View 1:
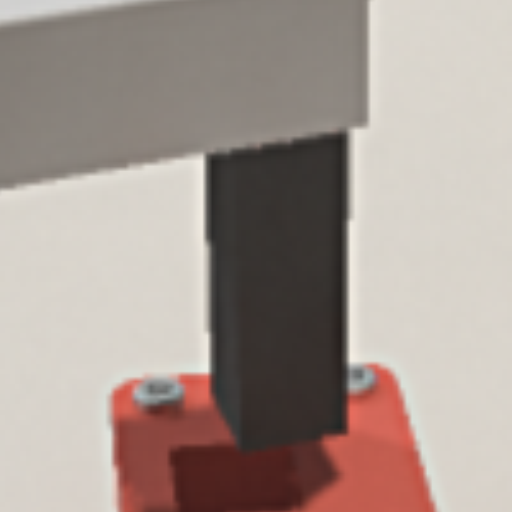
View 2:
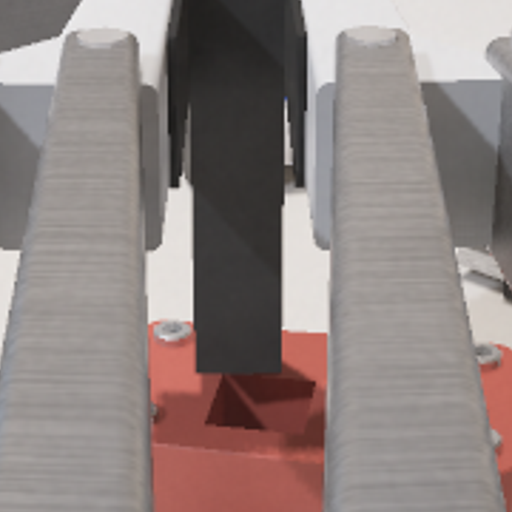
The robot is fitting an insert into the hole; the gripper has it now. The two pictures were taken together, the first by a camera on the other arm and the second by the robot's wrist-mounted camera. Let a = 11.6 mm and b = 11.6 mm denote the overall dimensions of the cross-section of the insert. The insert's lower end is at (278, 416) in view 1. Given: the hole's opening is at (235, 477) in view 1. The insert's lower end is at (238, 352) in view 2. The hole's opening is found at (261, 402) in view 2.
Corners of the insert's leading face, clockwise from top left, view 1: (210, 397), (313, 379), (347, 436), (241, 455)
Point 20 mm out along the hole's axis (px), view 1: (231, 315)
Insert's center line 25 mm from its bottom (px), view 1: (275, 209)
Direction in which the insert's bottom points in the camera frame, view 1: [-0.01, 0.81, 0.58]
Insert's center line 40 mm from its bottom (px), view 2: (237, 83)
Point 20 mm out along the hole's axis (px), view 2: (262, 275)
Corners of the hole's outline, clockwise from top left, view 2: (223, 372), (316, 380), (303, 434), (204, 424)
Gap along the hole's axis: 5 mm
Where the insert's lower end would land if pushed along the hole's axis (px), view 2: (238, 379)
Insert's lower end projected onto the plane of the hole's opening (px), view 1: (278, 452)
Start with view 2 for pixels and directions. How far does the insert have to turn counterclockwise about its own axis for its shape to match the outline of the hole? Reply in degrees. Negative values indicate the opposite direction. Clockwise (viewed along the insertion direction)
-11
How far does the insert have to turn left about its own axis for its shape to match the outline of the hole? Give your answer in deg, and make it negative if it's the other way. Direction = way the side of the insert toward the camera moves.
11
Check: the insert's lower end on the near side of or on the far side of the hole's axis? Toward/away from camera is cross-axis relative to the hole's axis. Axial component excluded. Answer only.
Far side
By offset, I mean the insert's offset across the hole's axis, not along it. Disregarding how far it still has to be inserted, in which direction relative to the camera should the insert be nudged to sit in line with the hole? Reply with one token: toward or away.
toward
